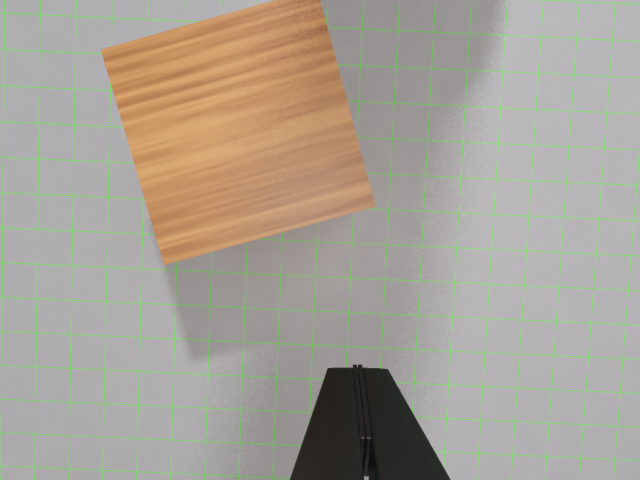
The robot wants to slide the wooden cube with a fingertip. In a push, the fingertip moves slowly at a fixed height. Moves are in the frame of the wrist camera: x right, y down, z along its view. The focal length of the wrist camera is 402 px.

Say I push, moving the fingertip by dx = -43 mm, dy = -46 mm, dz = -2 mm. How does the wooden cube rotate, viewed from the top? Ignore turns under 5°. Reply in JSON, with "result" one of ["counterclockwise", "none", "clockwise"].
{"result": "clockwise"}
